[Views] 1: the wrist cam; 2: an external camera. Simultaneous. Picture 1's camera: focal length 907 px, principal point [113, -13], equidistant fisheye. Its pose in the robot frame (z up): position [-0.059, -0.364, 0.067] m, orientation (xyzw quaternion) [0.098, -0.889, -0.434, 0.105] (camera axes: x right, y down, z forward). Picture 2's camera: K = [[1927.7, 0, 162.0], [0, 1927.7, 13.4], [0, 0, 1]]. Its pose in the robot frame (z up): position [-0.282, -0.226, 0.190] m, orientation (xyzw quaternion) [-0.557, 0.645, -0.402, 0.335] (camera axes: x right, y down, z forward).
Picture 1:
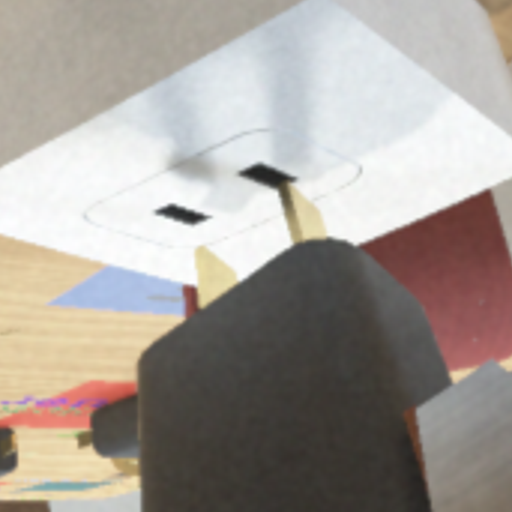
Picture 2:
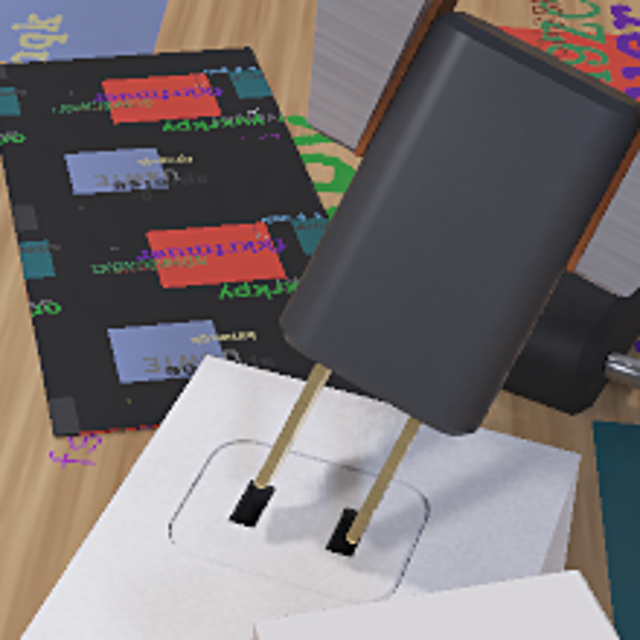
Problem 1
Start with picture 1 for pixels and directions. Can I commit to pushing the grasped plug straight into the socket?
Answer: No. Tilt the grasped plug's back end 31 degrees farther from the camera, pivoting on its tip. Shift the grasped plug 3.0 mm left and 1.3 mm closer to the camera. Then push it straight in.
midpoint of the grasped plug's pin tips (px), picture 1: [256, 228]
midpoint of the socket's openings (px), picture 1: [223, 196]
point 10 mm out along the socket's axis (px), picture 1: [237, 276]
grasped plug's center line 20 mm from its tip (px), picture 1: [282, 349]
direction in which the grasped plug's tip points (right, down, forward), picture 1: [0.00, -0.38, 0.93]
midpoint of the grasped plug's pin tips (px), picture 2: [308, 509]
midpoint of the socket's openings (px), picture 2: [300, 517]
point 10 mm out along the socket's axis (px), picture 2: [304, 454]
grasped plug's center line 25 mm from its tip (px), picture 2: [402, 332]
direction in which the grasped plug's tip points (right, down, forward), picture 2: [-0.44, 0.89, 0.13]
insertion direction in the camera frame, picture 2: [-0.02, 0.89, 0.45]
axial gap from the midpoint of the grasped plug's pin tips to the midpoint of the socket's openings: 4.3 mm
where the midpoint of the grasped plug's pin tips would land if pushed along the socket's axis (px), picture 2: [307, 535]
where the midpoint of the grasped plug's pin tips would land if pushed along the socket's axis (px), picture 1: [249, 196]
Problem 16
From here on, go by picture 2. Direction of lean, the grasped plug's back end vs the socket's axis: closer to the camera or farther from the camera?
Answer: farther
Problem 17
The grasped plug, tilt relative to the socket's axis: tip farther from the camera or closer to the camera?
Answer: closer
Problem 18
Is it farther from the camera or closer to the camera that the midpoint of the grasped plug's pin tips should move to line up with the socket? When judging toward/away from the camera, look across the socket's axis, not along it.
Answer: farther
